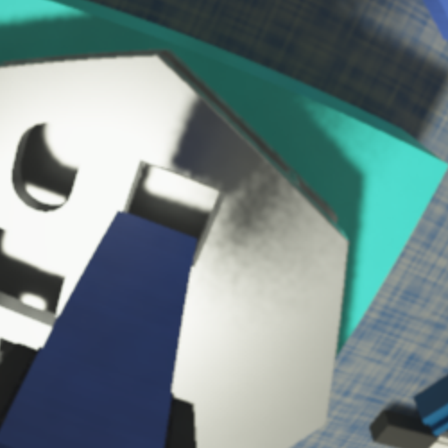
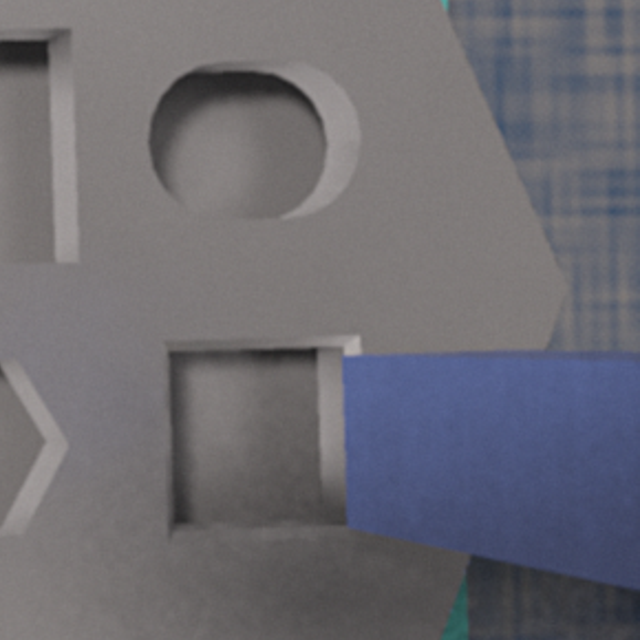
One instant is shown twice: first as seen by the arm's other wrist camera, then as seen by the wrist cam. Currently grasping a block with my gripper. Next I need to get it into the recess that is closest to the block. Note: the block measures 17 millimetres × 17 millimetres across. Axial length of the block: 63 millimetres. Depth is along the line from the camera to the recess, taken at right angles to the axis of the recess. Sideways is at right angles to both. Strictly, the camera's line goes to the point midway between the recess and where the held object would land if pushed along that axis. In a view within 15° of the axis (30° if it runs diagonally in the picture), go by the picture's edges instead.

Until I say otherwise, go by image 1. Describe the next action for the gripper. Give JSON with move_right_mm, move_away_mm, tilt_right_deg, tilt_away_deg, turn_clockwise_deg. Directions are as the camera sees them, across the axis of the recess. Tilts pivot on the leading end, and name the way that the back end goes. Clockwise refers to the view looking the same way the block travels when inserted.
{"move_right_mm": 1.8, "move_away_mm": 1.5, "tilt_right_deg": 0, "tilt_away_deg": 0, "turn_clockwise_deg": 0}
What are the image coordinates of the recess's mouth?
(168, 215)
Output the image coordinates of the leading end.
(145, 256)
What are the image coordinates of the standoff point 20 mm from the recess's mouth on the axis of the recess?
(156, 249)
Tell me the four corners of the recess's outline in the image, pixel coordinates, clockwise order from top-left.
(142, 164), (220, 194), (192, 262), (118, 235)
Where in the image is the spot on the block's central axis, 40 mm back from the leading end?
(101, 386)
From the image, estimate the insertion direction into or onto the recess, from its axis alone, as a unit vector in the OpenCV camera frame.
[-0.02, -0.41, 0.91]
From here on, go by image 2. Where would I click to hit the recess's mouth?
(264, 439)
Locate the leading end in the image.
(422, 437)
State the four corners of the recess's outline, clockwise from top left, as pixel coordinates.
(172, 351), (349, 346), (355, 526), (178, 532)
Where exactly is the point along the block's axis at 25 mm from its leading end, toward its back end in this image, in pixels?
(607, 457)
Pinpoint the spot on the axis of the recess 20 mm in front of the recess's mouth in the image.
(363, 451)
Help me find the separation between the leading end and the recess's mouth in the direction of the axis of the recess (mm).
27.7 mm
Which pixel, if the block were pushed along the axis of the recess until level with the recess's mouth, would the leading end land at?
(276, 422)
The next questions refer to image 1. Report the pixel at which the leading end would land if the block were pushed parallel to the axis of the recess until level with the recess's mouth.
(163, 207)
